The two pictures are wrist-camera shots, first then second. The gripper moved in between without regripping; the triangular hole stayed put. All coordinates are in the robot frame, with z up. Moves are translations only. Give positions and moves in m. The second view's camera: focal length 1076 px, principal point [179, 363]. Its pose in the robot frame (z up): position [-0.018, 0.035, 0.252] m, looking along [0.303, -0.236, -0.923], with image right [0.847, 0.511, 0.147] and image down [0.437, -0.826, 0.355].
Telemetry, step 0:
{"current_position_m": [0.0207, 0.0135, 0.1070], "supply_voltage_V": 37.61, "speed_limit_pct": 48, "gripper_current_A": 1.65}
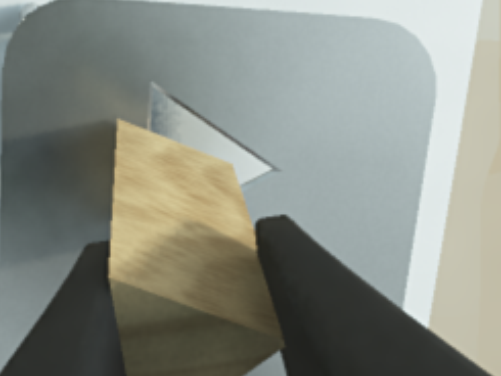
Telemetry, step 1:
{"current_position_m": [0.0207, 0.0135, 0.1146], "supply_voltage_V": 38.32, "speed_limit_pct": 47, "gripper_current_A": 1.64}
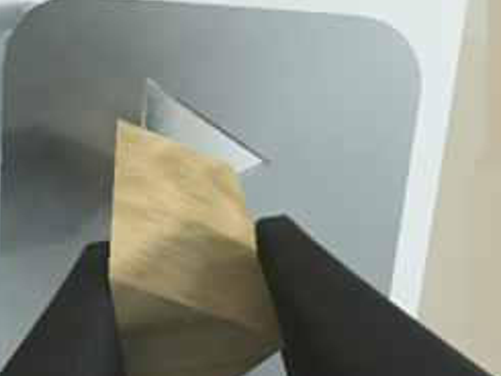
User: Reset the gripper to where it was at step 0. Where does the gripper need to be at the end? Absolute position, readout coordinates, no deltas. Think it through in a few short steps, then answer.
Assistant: Now at [0.0207, 0.0135, 0.1146]
Move by [0.0000, 0.0000, -0.0076]
x: 0.0207 + 0.0000 = 0.0207
y: 0.0135 + 0.0000 = 0.0135
z: 0.1146 - 0.0076 = 0.1070
Answer: [0.0207, 0.0135, 0.1070]
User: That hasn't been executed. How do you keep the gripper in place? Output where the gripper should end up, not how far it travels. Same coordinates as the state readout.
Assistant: [0.0207, 0.0135, 0.1146]
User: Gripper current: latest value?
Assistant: 1.64 A
